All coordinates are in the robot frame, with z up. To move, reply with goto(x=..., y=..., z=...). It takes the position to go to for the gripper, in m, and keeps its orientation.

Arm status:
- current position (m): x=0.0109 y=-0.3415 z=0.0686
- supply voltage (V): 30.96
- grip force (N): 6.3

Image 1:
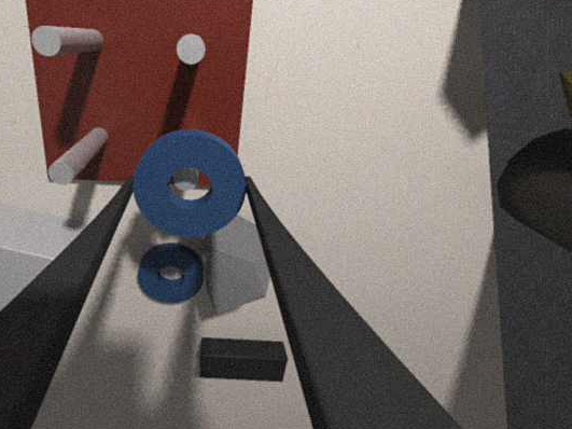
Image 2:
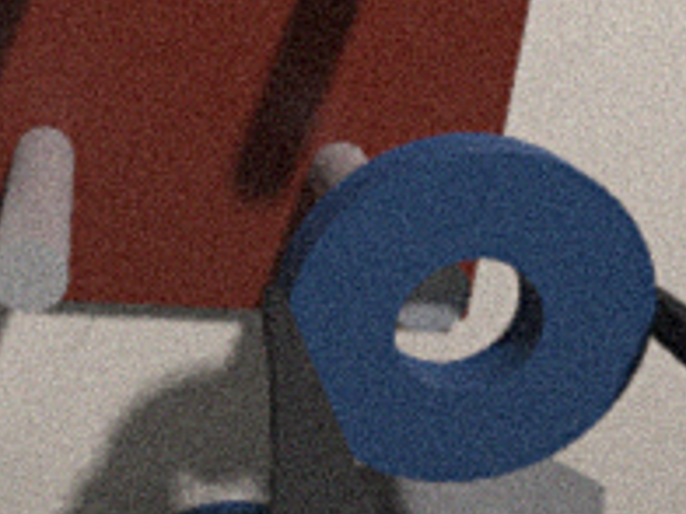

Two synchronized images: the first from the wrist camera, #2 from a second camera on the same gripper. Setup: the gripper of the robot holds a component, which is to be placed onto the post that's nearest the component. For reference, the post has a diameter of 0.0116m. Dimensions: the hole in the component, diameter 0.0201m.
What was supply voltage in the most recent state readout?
30.96 V
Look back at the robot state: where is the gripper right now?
x=0.0109 y=-0.3415 z=0.0686
